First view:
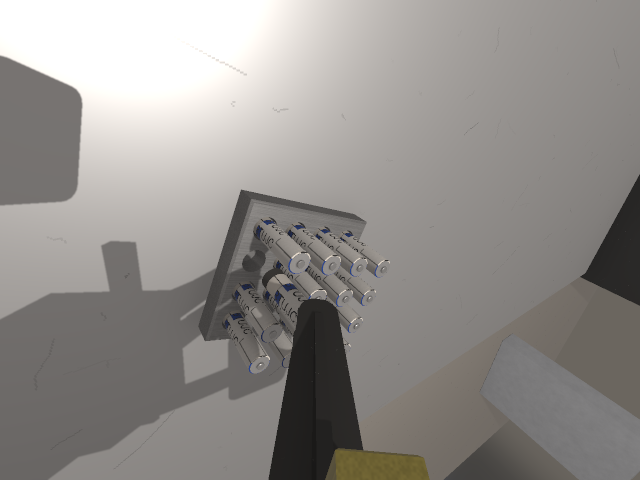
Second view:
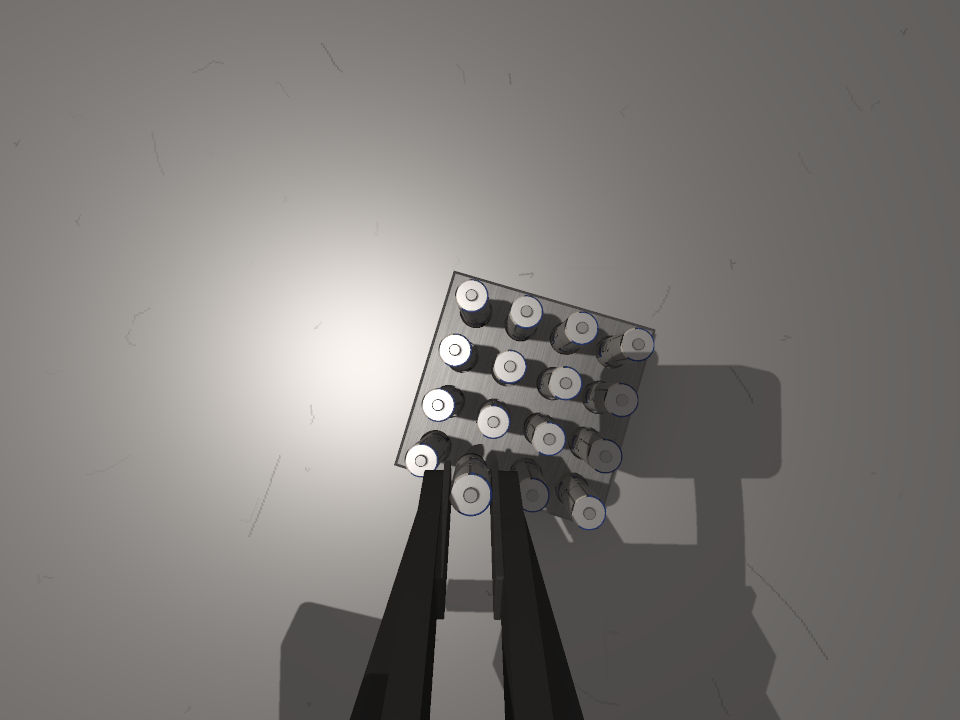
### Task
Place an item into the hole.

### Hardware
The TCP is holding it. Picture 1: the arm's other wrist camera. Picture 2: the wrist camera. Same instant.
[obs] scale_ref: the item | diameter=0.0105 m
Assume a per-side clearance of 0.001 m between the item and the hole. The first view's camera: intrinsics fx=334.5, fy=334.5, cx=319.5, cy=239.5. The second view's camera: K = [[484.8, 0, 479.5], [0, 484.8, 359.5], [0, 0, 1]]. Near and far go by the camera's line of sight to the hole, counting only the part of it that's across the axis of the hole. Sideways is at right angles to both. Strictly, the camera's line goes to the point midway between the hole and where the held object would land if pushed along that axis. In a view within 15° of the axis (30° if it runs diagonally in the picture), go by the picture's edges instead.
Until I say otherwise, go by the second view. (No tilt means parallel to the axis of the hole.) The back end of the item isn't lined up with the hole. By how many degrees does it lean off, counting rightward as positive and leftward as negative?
+2.9°
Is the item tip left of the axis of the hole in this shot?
Yes
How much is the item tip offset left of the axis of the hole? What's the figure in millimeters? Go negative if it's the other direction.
+2
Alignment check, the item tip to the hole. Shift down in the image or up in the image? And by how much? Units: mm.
0 mm
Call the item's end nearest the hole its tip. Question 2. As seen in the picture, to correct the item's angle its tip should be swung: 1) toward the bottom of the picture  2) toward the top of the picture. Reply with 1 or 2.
2
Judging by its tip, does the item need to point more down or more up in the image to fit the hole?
up
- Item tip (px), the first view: [272, 277]
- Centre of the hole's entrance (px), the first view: [254, 261]
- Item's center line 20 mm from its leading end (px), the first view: [294, 304]
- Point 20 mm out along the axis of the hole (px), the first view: [272, 283]
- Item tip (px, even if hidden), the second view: [471, 468]
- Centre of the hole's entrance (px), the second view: [480, 460]
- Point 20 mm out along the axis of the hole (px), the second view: [478, 470]
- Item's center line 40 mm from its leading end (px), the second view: [470, 491]
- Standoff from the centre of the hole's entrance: 19 mm
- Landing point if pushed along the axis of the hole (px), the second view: [473, 459]
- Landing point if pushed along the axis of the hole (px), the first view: [254, 257]
